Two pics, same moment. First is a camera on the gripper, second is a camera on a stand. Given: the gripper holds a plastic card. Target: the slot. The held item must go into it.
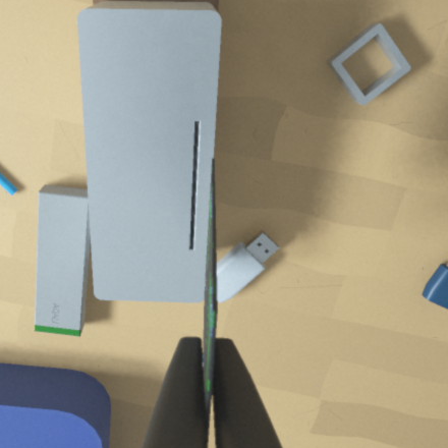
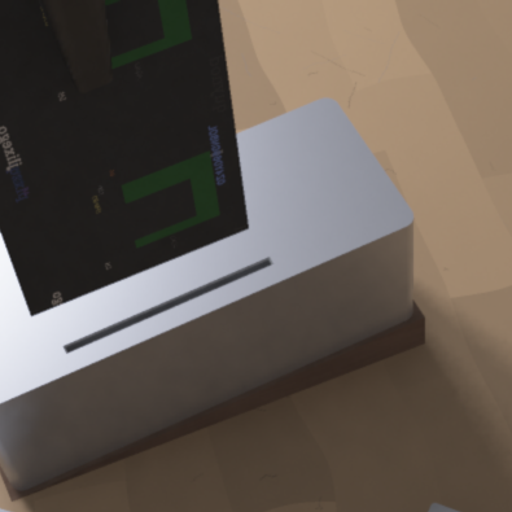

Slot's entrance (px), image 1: (194, 189)
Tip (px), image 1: (209, 231)
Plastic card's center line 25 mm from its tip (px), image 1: (208, 267)
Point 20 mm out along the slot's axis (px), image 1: (195, 212)
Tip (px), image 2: (141, 271)
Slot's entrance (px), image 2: (169, 304)
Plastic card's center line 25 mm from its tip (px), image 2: (123, 197)
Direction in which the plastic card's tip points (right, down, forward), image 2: [0.10, 0.57, 0.81]
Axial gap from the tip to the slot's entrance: 24 mm
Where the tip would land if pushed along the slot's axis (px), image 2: (157, 328)
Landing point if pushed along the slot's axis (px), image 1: (206, 202)
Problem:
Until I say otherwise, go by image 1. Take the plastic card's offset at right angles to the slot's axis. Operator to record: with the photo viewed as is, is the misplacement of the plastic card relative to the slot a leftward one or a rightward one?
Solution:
Rightward
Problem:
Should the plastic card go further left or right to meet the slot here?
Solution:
left
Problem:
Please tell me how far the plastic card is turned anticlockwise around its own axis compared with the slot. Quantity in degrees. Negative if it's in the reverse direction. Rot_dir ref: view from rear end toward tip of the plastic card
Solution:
0
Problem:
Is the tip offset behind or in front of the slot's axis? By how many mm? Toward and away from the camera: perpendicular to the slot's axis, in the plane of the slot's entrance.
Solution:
6 mm behind
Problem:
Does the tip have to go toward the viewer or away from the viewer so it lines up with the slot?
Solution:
Toward
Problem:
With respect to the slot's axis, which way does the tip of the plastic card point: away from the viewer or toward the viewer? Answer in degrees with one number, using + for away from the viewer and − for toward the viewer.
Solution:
2
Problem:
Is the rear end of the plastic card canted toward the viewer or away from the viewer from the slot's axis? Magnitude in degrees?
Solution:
2 degrees toward
